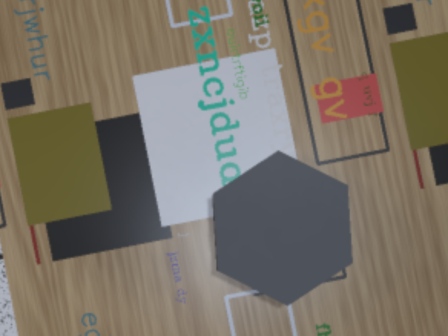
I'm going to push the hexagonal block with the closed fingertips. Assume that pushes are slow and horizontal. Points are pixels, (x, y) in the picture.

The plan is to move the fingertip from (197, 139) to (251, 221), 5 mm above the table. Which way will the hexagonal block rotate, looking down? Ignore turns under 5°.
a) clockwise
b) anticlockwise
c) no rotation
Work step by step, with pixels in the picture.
In the picture, it goes mostly down.
The center of mass is at (280, 229).
The push's line passes left of the center of mass.
Pushing down, left of the center of mass, turns it counterclockwise.
Answer: b
